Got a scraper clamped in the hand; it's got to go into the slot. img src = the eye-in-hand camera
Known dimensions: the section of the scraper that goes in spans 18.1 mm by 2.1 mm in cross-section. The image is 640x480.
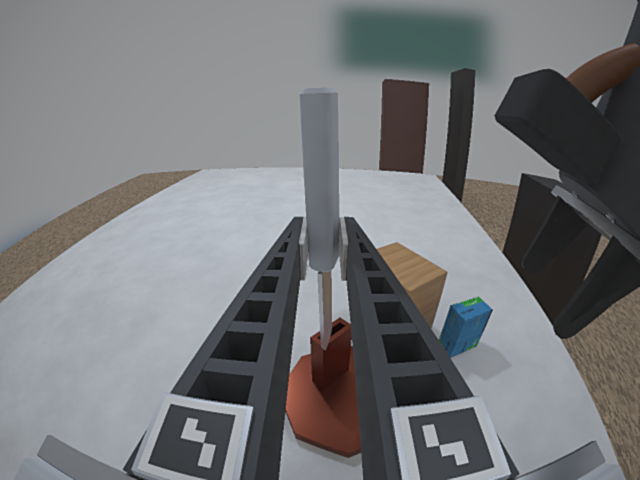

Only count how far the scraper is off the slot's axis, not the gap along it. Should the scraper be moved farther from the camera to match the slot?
Yes

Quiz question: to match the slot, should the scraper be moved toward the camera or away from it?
Away from it

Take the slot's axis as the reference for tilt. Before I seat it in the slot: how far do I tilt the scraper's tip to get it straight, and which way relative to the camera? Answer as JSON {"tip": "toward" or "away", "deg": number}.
{"tip": "toward", "deg": 3}

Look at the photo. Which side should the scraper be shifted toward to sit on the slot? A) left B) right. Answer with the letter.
B

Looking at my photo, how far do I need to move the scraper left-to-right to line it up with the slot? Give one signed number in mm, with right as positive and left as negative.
+3 mm

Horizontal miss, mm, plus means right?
-3 mm

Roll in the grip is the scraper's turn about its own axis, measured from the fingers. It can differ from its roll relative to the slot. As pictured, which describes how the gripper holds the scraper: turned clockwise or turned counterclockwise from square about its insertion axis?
It's held turned clockwise from square.

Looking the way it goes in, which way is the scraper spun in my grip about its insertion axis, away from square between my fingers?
Clockwise

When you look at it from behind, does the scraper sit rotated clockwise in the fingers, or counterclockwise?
clockwise

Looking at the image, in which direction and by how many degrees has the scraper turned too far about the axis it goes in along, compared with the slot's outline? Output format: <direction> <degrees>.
counterclockwise 30
